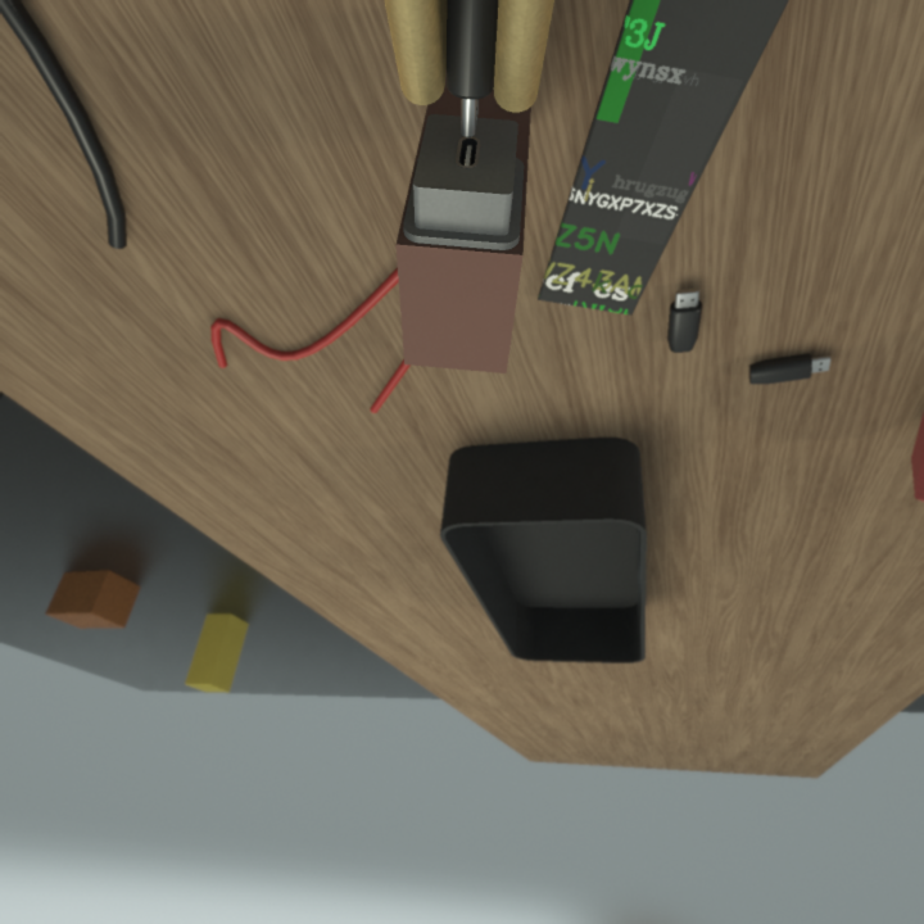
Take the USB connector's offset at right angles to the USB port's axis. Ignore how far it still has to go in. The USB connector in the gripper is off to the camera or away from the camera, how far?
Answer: Away from the camera, 3.1 mm.

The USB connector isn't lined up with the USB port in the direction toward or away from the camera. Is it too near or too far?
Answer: Too far

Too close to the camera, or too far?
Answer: Too far.
